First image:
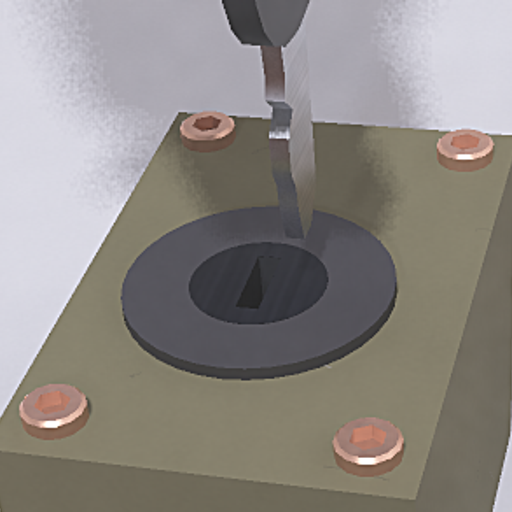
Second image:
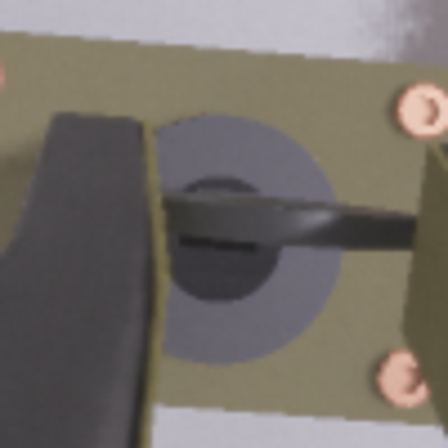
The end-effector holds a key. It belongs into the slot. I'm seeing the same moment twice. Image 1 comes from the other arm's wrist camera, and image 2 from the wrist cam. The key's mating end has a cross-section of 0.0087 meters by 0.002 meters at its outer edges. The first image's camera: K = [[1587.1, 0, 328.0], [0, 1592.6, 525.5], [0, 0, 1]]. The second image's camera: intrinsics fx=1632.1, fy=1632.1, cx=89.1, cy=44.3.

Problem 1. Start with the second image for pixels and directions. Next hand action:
Shift the key 0.7 mm to the left and 4.9 mm toward the bottom of the picture. Then guide it straight in.
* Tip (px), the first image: [298, 231]
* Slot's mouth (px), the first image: [258, 282]
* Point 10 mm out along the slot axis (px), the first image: [249, 200]
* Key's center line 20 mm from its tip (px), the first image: [283, 46]
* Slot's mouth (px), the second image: [219, 239]
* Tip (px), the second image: [232, 200]
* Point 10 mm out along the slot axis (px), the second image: [229, 246]
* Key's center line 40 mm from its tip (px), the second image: [282, 223]
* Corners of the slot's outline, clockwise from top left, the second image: [180, 225], [259, 231], [257, 253], [179, 247]
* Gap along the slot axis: 7.0 mm
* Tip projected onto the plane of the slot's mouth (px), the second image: [224, 197]
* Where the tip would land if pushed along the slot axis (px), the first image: [303, 288]
